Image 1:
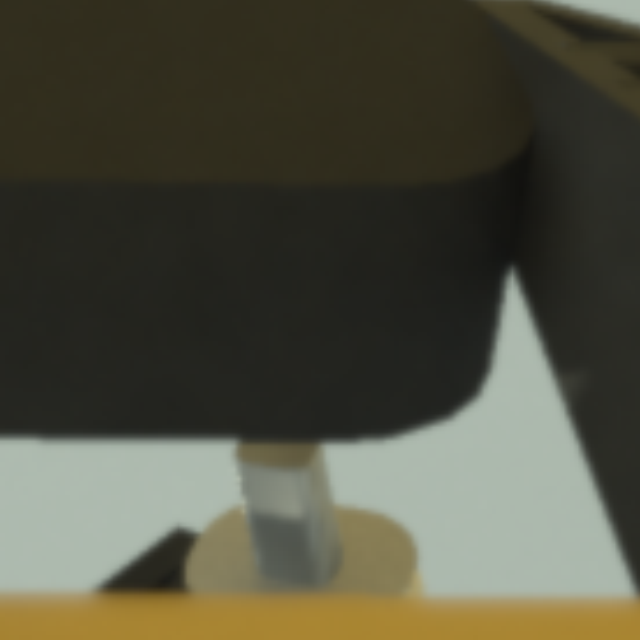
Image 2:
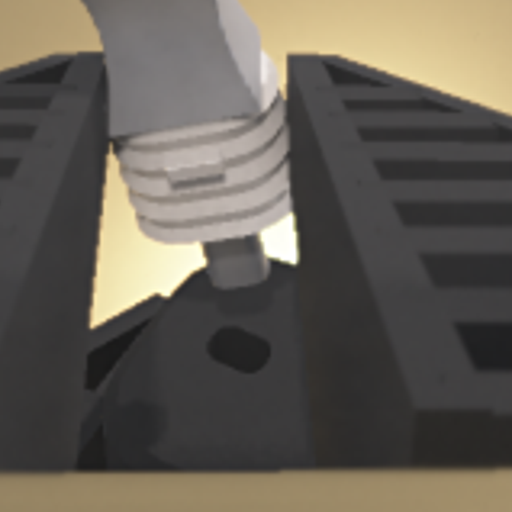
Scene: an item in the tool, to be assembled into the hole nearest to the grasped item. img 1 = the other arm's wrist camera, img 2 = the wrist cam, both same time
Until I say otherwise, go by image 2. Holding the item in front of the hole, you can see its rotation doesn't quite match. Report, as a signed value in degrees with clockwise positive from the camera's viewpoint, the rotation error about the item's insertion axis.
-29.1 degrees
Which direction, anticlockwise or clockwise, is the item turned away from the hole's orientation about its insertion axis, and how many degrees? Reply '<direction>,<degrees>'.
anticlockwise,29.1
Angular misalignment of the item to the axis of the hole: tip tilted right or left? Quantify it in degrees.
13.4° right
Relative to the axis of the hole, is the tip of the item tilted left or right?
right
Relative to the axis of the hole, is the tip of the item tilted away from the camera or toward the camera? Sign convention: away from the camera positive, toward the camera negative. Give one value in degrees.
-6.3
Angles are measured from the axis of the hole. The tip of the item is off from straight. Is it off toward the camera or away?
toward
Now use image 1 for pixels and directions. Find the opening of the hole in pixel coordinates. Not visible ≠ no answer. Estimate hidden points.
(292, 292)
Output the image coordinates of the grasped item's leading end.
(276, 447)
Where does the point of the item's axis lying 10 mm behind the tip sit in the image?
(302, 573)
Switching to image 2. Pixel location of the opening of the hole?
(239, 348)
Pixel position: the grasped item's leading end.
(240, 272)
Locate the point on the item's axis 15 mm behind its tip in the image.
(202, 141)
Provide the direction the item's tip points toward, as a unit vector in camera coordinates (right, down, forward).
[0.19, 0.76, 0.62]
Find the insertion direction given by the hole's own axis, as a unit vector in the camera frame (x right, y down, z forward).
[-0.04, 0.70, 0.71]
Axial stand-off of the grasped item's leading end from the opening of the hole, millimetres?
11 mm
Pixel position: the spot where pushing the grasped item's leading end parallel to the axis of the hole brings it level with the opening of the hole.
(237, 348)
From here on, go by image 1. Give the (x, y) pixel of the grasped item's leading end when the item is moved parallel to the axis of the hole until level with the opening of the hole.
(295, 292)
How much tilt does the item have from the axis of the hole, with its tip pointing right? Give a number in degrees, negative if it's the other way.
-14.5
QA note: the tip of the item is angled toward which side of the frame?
Left
